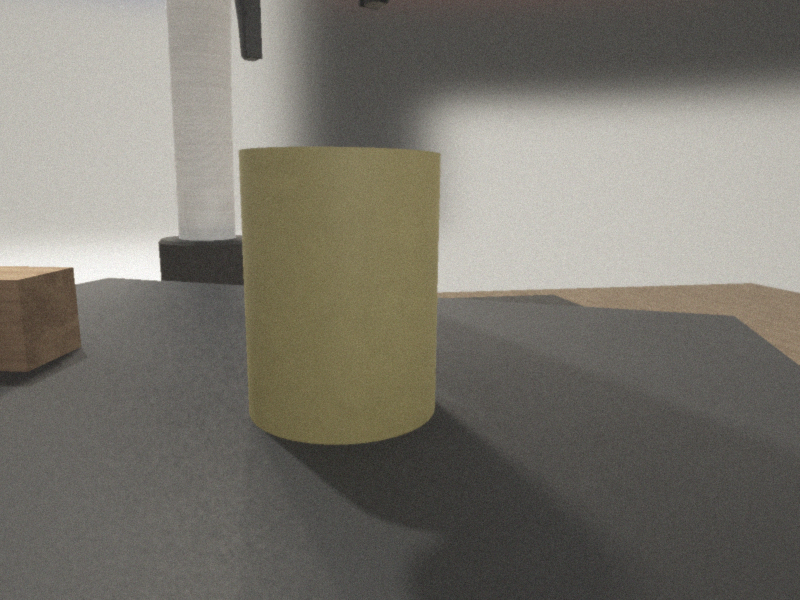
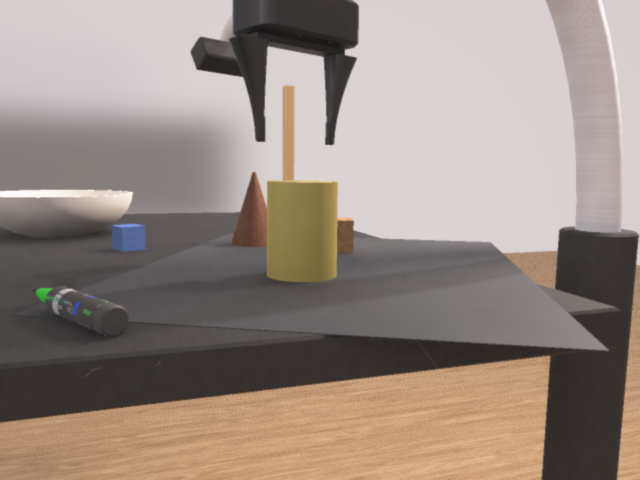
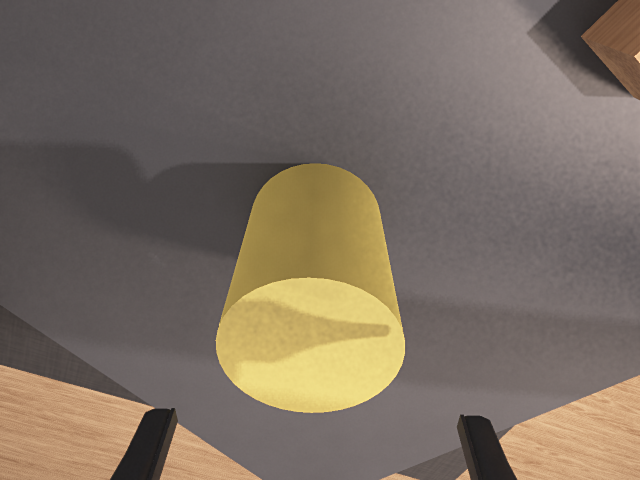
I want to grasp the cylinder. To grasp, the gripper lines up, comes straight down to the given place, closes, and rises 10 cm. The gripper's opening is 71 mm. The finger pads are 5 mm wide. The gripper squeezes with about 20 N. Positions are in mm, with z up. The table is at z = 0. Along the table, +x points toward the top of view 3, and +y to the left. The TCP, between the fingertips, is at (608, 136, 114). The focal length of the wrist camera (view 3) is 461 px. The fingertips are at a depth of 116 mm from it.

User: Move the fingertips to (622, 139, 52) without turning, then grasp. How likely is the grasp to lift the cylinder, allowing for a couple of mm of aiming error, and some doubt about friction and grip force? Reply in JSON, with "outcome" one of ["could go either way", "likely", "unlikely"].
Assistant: {"outcome": "unlikely"}

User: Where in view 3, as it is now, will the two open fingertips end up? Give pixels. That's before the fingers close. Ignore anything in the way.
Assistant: (211, 236) and (415, 240)

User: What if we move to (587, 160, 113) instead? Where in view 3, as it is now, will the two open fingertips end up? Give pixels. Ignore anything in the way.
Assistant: (104, 456) and (358, 462)

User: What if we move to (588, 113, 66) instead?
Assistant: (285, 334) and (481, 338)
